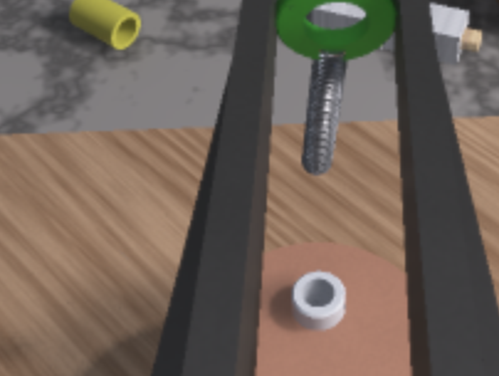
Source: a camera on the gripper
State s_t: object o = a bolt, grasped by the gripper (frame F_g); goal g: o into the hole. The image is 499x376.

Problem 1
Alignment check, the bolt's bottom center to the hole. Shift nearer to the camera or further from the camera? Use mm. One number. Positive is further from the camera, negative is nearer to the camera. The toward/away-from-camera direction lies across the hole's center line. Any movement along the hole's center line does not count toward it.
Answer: -8.7

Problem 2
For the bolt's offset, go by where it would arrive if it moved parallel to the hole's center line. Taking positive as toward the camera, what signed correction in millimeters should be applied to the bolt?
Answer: +8.7 mm

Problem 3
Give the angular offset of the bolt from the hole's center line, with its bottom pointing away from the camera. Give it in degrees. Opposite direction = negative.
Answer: 8

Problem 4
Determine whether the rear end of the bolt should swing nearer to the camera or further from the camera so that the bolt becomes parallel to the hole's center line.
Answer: Further

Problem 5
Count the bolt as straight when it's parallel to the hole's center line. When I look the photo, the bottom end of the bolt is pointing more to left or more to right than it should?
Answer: left

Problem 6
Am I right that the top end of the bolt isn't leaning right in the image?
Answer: No

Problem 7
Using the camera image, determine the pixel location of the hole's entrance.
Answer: x=318, y=292

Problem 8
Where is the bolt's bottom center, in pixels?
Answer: x=316, y=162

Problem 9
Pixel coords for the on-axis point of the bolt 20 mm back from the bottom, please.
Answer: x=326, y=86

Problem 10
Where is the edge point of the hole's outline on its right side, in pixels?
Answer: x=334, y=292

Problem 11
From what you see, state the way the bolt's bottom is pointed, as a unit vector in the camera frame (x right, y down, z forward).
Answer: [-0.09, 0.68, 0.73]

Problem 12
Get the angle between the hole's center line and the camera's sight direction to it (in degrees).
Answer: 35°

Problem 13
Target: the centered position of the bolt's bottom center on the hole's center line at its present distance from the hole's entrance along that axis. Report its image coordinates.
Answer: x=317, y=206

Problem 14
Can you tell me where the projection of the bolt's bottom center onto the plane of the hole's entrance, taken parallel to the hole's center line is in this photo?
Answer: x=317, y=248
